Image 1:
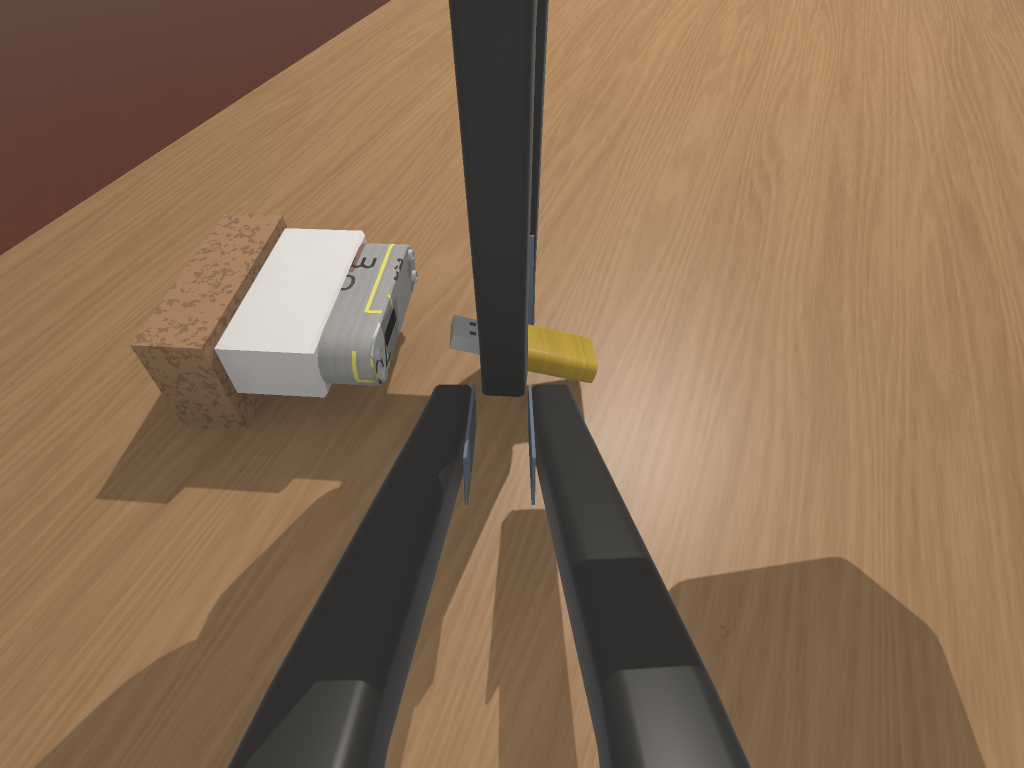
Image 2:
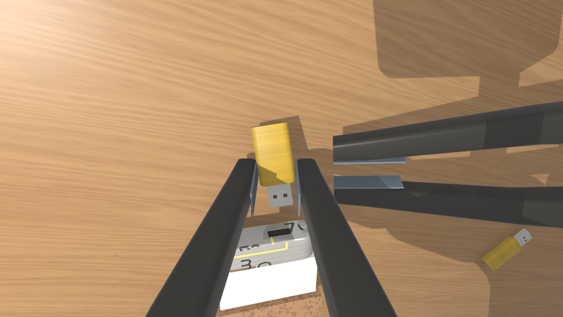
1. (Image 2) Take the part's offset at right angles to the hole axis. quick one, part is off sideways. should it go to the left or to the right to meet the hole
to the left

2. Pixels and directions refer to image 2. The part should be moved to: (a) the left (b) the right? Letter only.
a

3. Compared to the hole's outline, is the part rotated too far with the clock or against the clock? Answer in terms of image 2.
with

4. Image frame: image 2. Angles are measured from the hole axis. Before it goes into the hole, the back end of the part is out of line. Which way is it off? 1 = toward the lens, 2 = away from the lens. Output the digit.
2

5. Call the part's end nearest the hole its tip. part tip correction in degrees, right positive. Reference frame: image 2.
-9

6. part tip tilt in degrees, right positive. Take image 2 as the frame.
9
